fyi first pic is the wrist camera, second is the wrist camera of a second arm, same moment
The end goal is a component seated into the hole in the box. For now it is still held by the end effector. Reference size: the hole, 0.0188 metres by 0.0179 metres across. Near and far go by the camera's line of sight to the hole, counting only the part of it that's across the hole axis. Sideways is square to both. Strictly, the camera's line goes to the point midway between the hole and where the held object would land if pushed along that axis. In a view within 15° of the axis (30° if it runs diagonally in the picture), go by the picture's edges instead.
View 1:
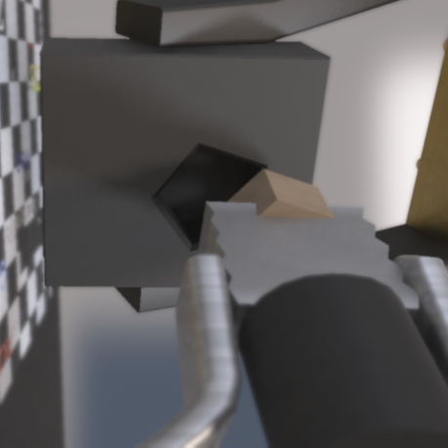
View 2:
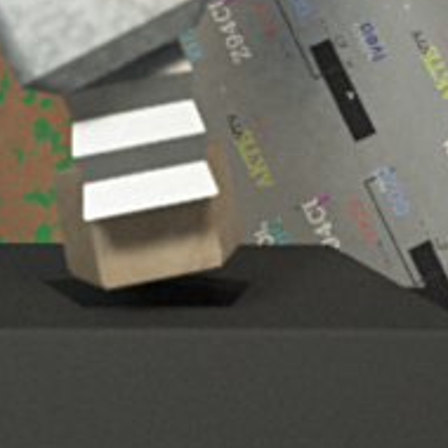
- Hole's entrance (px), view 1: [213, 199]
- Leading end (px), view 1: [269, 207]
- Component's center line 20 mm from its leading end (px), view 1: [303, 291]
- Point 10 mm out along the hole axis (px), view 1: [224, 224]
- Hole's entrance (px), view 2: [149, 288]
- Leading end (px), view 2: [159, 264]
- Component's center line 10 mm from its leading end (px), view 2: [136, 148]
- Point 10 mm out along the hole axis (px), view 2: [149, 180]
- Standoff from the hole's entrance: 4 mm
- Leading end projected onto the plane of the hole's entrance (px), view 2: [159, 307]
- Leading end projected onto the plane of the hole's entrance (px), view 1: [264, 198]

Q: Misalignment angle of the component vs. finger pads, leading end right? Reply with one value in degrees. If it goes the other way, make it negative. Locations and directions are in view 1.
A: 0.3

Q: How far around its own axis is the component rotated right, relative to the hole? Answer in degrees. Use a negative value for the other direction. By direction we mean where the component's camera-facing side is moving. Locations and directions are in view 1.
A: 1.5

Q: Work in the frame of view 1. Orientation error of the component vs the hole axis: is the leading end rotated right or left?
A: Right

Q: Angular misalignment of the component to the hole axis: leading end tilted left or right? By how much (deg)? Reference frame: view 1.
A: 6.0° right

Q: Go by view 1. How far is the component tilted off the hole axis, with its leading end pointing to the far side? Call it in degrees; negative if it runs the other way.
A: -9.5

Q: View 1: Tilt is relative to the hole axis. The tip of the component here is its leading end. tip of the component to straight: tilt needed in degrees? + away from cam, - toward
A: +9.5°

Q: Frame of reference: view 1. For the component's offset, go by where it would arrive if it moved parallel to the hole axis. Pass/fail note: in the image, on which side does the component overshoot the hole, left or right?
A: Right
